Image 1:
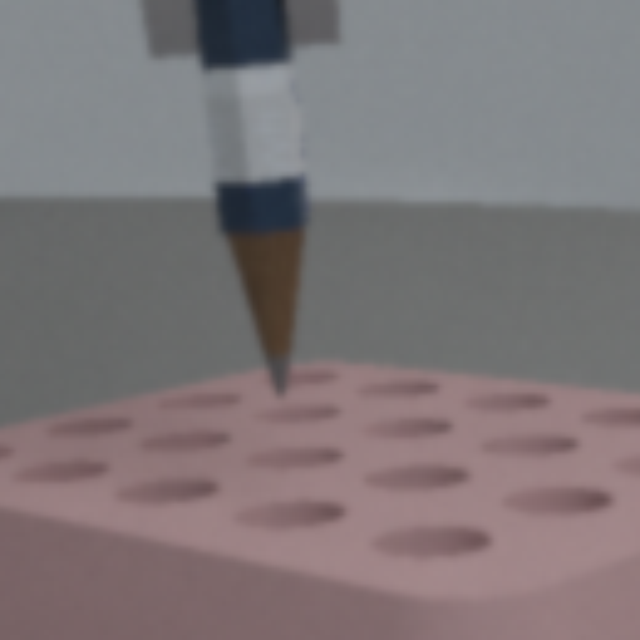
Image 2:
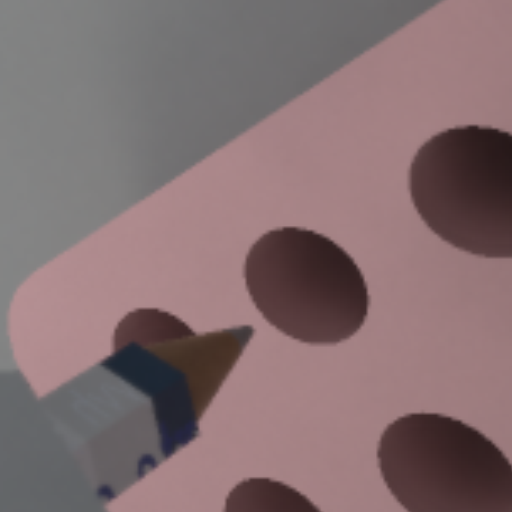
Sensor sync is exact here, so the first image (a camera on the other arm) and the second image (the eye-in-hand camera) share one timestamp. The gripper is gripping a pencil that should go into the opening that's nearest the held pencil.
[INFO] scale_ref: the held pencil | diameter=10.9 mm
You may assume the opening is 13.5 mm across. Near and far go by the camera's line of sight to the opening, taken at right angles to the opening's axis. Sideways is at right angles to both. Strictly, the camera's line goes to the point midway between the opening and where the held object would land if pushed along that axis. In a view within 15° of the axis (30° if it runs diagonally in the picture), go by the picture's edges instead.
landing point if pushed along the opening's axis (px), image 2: (304, 285)
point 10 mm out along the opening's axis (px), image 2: (266, 316)
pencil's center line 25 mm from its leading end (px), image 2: (115, 420)
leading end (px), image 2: (249, 330)

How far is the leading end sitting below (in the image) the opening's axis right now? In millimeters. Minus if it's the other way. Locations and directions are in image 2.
0
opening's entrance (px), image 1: (290, 514)
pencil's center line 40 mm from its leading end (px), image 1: (245, 50)

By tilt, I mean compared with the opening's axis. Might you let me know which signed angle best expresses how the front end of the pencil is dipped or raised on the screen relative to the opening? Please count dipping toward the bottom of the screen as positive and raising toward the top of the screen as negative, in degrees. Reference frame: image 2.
+3°

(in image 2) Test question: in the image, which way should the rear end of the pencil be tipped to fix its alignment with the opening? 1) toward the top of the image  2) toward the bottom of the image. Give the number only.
2
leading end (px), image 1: (281, 395)
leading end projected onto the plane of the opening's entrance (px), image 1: (289, 514)

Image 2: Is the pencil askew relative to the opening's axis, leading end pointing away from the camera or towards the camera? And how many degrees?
towards, 1°
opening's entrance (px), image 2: (304, 286)
